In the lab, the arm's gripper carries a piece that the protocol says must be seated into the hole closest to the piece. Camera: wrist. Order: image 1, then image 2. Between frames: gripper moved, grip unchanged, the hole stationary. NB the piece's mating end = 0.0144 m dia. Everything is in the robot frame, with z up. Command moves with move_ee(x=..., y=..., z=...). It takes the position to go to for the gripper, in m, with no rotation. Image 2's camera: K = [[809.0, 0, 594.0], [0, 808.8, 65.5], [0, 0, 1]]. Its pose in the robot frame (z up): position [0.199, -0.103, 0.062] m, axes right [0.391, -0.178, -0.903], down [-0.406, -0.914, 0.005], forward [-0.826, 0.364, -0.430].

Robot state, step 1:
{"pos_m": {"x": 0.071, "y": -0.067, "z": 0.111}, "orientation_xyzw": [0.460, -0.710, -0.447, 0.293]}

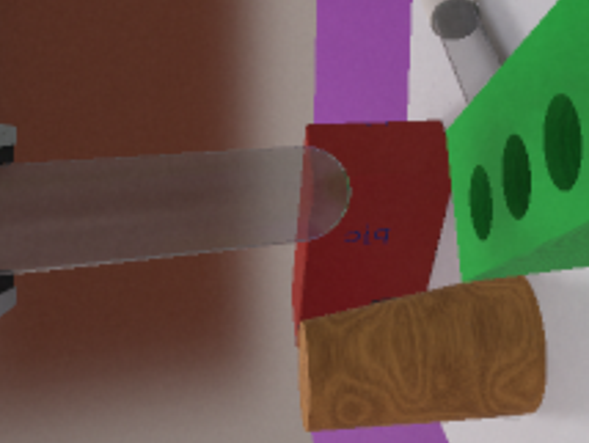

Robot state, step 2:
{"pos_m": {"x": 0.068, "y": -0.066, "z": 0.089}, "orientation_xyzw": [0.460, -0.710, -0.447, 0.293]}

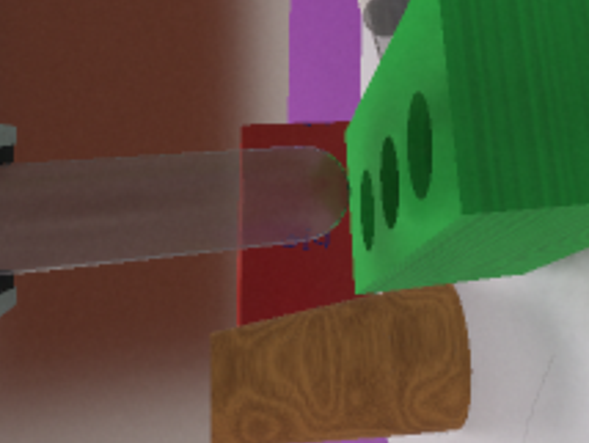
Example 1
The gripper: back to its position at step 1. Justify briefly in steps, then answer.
Now at {"x": 0.068, "y": -0.066, "z": 0.089}
Move by {"x": 0.003, "y": -0.001, "z": 0.022}
x: 0.068 + 0.003 = 0.071
y: -0.066 - 0.001 = -0.067
z: 0.089 + 0.022 = 0.111
Answer: move_ee(x=0.071, y=-0.067, z=0.111)
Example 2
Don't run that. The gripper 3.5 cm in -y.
move_ee(x=0.068, y=-0.101, z=0.089)
